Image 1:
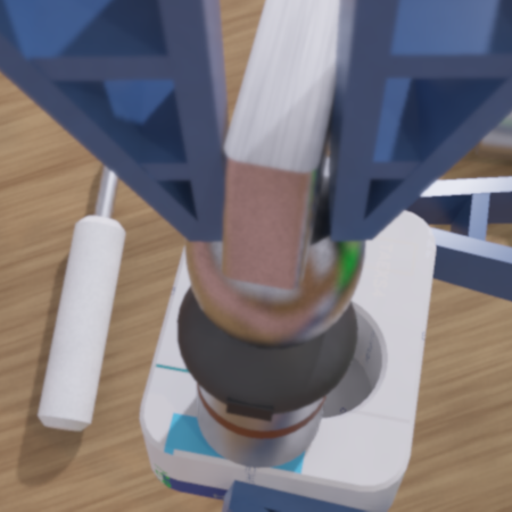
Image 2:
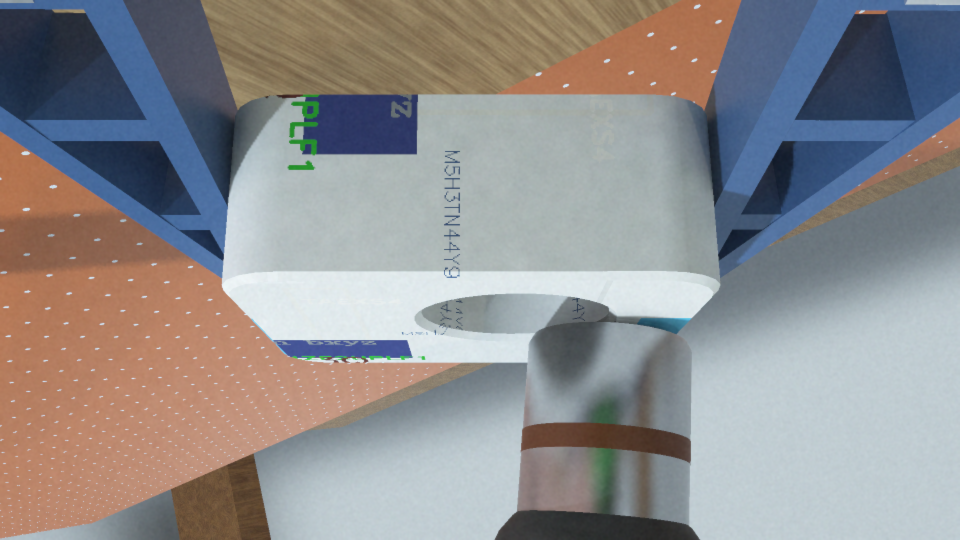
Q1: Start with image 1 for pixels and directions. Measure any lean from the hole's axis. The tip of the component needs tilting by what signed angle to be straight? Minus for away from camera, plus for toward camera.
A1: -5°

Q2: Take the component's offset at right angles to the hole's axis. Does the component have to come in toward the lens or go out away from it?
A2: out

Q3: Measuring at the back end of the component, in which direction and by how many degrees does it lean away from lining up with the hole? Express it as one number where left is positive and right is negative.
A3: -2°

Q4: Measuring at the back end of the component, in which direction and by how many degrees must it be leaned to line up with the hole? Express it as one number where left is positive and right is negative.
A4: +2°

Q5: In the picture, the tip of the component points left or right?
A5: left

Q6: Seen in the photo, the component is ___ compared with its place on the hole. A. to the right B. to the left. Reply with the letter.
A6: B
